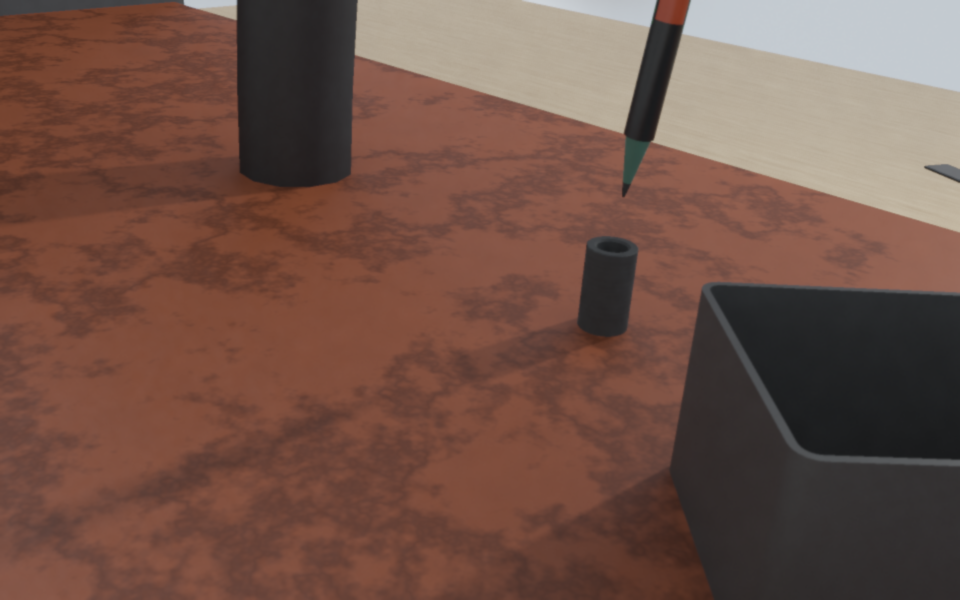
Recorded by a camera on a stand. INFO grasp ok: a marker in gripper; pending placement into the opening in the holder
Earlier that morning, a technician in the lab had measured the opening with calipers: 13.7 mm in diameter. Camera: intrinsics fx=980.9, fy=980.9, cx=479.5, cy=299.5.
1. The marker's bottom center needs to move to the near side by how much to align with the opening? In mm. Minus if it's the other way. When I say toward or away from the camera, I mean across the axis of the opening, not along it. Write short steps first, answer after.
Bottom at (623, 196), opening at (612, 245)
Gap along the axis ≈ 21.8 mm
Pushed straight in, it lands at (616, 244)
Its miss has a component of 1.4 px to the far side
Scale that way ≈ 0.86 px/mm
Offset = 1.4 / 0.86 = 1.6 mm
=> 1.6
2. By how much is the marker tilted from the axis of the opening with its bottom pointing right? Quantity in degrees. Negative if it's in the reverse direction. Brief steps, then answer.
Bottom at (623, 196)
50 mm back along its center line: (652, 82)
If it were straight, that would be at (639, 78)
The difference has a component of 13.9 px right
At about 2.54 px/mm, that's 13.9 / 2.54 = 5.5 mm
Its top leans asin(5.5 / 50) = 6° that way, so its bottom points left
=> -6
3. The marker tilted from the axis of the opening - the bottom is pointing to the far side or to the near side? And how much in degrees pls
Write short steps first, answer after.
If it were straight, the marker would be seen about 71° from end-on
It's seen about 68° from end-on
Its top leans 71 - 68 = 3° to the near side, so its bottom points to the far side
=> far side, 3 degrees
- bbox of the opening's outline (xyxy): [596, 239, 628, 251]
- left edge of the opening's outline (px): (596, 243)
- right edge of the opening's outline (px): (628, 247)
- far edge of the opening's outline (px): (613, 239)
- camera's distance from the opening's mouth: 42.6 cm
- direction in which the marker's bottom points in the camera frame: [-0.16, 0.85, 0.50]
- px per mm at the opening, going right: 2.3
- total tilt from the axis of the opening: 7 degrees
